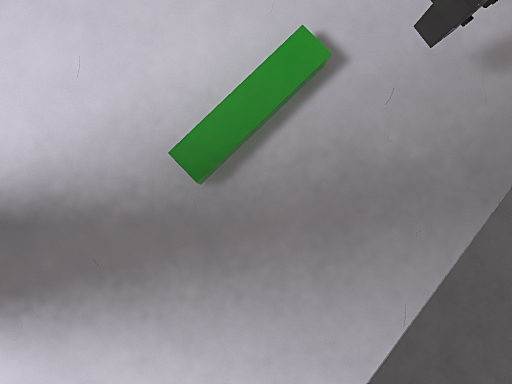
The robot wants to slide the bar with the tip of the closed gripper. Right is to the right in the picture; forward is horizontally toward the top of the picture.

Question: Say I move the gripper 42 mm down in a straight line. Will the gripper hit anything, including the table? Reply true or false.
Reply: false
